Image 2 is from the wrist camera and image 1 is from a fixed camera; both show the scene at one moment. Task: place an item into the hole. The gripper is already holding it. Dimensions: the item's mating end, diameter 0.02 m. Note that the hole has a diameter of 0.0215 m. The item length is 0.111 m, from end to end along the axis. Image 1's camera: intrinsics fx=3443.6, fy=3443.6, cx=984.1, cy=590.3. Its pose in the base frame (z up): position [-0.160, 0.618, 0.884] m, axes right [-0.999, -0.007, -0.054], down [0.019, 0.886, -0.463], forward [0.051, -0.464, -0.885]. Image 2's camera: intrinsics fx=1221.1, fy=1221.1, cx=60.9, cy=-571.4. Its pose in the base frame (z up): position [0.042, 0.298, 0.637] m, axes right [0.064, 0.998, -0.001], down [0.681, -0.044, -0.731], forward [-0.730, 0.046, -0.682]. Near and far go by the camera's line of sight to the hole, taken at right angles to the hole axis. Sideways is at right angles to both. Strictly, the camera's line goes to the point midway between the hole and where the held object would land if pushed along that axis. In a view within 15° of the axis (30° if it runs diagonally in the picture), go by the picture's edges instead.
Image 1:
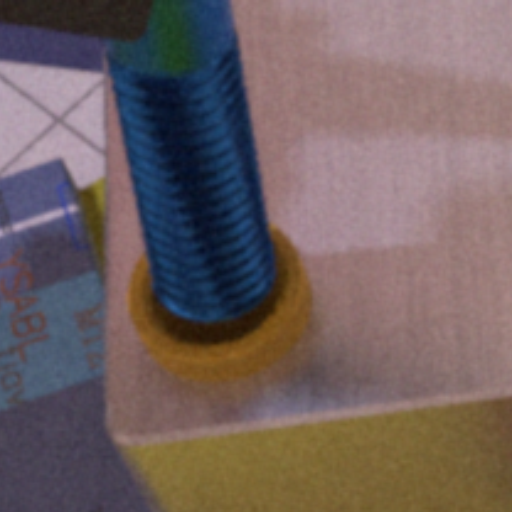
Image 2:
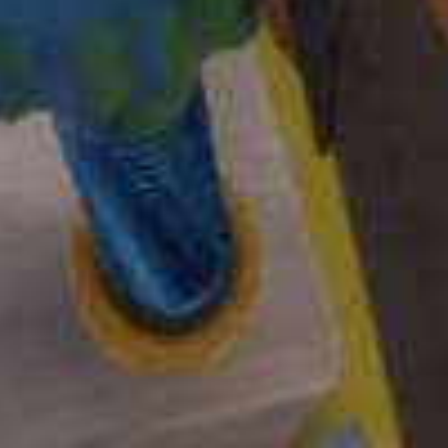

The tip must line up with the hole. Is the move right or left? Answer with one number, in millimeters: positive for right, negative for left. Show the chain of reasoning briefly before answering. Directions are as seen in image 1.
Tip at (214, 278), hole at (214, 284)
Gap along the axis ≈ 1.8 mm
Pushed straight in, it lands at (217, 284)
Its miss has a component of 2.6 px right
Scale that way ≈ 6.27 px/mm
Offset = 2.6 / 6.27 = 0.4 mm
Answer: -0.4
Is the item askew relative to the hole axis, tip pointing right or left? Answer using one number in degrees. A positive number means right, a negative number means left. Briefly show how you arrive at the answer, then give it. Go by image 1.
Tip at (214, 278)
50 mm back along its center line: (174, 58)
If it were straight, that would be at (129, 95)
The difference has a component of 56.1 px right
At about 6.8 px/mm, that's 56.1 / 6.8 = 8.2 mm
Its rear end leans asin(8.2 / 50) = 9° that way, so its tip points left
Answer: -9
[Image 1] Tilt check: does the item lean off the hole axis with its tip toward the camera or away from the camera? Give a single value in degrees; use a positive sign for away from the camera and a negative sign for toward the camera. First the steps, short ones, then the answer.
Tip at (214, 278)
50 mm back along its center line: (174, 58)
If it were straight, that would be at (129, 95)
The difference has a component of 21.0 px away from the camera
At about 5.32 px/mm, that's 21.0 / 5.32 = 3.9 mm
Its rear end leans asin(3.9 / 50) = 4° that way, so its tip points toward the camera
Answer: -4
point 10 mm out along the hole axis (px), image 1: (198, 250)
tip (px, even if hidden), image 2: (165, 241)
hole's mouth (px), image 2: (164, 248)
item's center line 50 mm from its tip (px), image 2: (124, 85)
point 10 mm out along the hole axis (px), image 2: (168, 230)
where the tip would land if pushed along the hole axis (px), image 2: (164, 245)
